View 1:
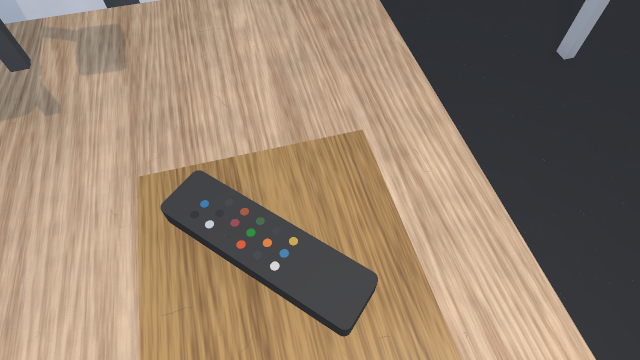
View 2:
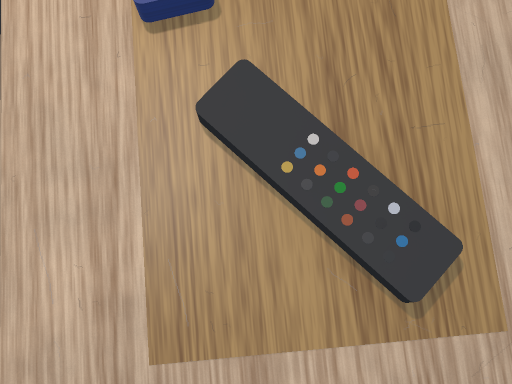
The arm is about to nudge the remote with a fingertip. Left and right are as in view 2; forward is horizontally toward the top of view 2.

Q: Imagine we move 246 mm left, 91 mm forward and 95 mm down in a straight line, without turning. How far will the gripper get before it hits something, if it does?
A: All the way
